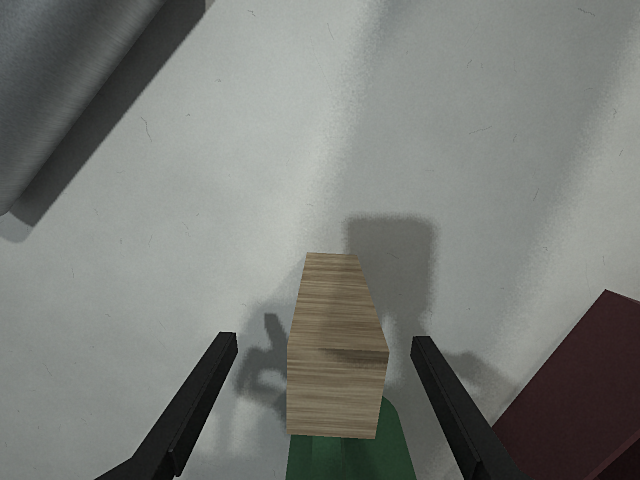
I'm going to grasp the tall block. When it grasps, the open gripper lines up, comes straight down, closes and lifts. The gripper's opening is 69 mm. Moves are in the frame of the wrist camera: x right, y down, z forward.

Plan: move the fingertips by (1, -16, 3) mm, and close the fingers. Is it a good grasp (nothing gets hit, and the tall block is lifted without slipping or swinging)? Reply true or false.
true

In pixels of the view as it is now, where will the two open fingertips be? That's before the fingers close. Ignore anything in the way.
(242, 300) and (411, 303)

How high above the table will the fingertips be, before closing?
32 mm
